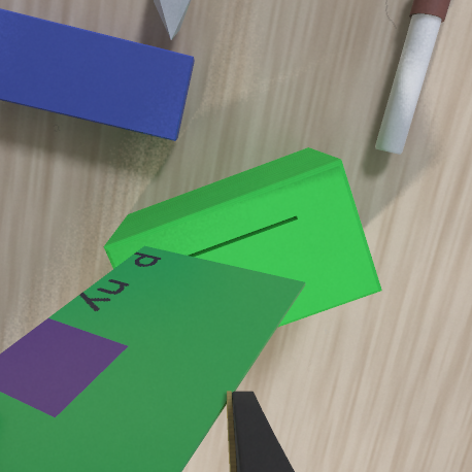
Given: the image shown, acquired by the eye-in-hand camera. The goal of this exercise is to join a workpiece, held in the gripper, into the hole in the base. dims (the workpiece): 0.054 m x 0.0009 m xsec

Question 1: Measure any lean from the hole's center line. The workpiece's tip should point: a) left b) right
a

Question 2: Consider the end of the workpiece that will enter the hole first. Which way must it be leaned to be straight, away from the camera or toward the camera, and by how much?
Away from the camera, 12°

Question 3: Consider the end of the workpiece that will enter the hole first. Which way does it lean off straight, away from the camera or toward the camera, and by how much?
Toward the camera, 12°

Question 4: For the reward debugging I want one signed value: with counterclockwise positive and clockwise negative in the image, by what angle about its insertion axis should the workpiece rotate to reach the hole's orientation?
20°

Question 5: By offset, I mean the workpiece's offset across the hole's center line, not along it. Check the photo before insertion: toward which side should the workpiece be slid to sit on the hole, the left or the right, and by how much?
The right, 1 mm

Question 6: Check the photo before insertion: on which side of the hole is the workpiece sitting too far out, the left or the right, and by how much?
The left, 1 mm

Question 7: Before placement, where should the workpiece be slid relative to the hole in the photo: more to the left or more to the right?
It should be slid more to the right.
